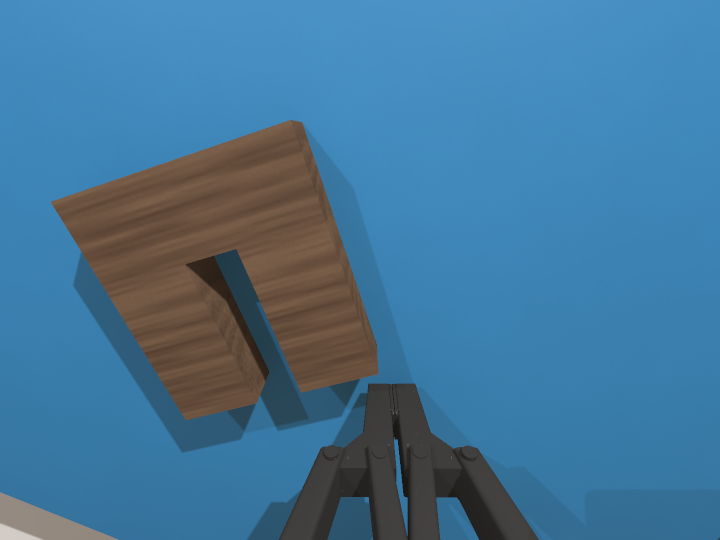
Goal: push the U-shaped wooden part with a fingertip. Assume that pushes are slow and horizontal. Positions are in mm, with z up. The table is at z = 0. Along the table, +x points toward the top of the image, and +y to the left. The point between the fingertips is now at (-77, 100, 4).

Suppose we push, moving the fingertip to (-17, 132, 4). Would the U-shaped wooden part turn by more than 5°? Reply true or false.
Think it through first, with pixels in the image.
The push goes from (391, 395) to (306, 258).
In the image, it goes mostly up.
The center of mass is at (235, 277). Projected to the push's height, it's at (240, 272).
The push's line passes right of the center of mass.
Pushing up, right of the center of mass, turns it counterclockwise.
Answer: true

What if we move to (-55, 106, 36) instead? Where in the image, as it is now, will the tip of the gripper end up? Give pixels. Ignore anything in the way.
(381, 409)

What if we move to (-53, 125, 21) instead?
(324, 371)

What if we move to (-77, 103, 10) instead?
(385, 406)

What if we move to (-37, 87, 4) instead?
(430, 308)
